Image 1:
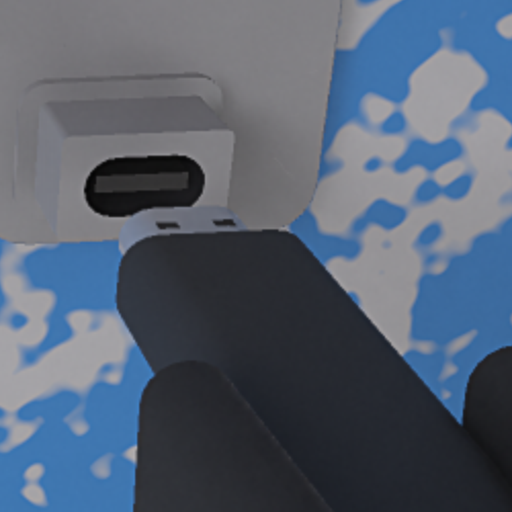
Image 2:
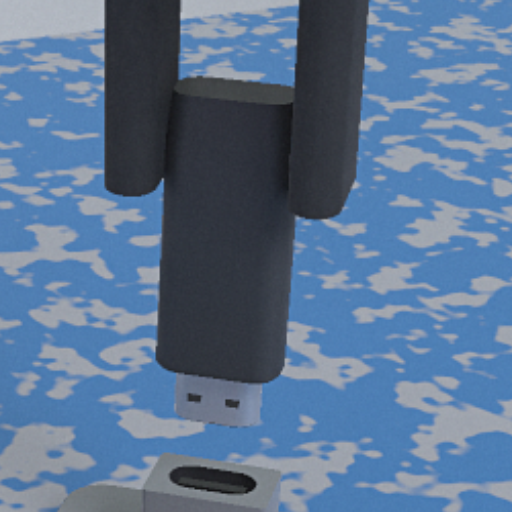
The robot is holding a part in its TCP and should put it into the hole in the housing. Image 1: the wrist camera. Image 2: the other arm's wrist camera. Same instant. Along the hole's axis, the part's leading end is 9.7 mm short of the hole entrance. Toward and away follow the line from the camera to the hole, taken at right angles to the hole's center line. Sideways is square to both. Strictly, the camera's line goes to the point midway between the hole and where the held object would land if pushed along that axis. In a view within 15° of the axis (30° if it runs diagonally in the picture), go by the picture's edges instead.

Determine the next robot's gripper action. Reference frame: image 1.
It's lined up and straight, so guide it straight in.

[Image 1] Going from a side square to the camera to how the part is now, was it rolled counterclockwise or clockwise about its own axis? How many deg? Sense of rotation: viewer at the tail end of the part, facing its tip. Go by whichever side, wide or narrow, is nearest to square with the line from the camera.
Clockwise, 35°

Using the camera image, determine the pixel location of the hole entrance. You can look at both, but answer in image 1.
x=144, y=186

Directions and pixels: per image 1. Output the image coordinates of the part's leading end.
x=179, y=234

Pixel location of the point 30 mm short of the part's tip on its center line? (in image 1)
x=324, y=438

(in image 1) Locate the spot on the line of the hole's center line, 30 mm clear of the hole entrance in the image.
x=270, y=360

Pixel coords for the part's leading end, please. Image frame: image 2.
x=216, y=415

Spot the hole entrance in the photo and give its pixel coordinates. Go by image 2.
x=212, y=479

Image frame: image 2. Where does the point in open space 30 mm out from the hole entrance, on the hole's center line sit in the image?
x=225, y=272

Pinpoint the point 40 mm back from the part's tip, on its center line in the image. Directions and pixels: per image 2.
x=234, y=123

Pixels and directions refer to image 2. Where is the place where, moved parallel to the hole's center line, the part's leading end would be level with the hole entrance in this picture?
x=213, y=480

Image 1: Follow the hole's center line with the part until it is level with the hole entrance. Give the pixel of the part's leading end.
x=144, y=186

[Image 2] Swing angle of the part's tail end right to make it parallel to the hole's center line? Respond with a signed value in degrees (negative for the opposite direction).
0
